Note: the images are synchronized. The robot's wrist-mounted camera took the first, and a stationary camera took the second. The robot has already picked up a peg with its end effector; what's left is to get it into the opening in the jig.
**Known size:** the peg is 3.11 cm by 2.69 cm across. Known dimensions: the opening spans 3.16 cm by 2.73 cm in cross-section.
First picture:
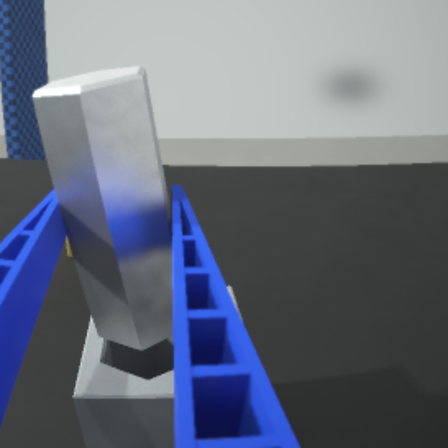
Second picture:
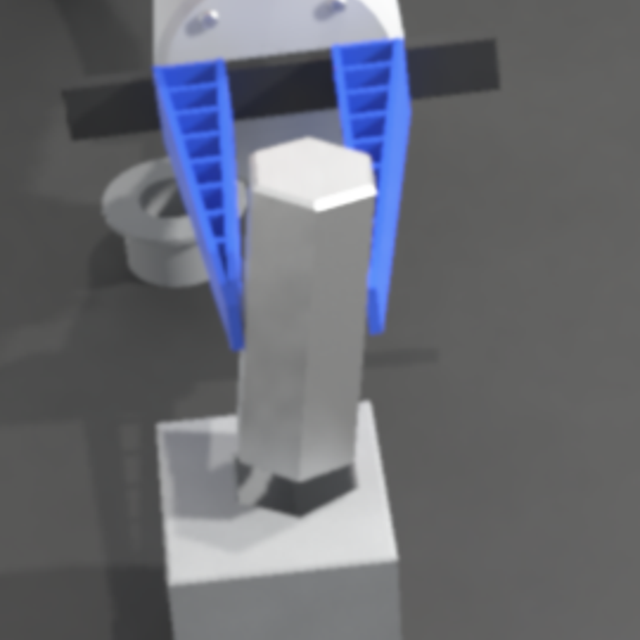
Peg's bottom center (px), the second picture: (294, 446)
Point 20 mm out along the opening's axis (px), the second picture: (288, 406)
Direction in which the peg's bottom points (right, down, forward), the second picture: [-0.07, 0.85, 0.52]
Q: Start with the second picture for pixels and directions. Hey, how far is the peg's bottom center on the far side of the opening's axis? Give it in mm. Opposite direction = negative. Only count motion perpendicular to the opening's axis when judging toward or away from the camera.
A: -1.7
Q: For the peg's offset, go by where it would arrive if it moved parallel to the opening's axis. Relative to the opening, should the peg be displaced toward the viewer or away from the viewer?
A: Away from the viewer
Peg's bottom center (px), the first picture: (144, 319)
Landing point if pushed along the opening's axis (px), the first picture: (146, 341)
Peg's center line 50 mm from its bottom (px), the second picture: (306, 266)
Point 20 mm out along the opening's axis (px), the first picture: (144, 293)
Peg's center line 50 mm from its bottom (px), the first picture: (109, 172)
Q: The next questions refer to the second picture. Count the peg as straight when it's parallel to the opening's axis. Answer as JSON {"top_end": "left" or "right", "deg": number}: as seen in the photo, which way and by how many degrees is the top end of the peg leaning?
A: {"top_end": "right", "deg": 7}
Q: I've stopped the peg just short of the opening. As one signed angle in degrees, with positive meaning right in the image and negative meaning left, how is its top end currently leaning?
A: 7°
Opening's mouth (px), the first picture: (148, 344)
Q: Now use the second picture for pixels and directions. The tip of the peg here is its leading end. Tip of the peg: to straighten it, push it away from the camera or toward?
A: Away
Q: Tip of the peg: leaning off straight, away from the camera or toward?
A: Toward
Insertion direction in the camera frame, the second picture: [0.04, 0.81, 0.59]
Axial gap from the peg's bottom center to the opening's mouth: 9.2 mm
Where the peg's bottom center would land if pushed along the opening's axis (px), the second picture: (297, 475)
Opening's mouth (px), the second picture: (294, 471)
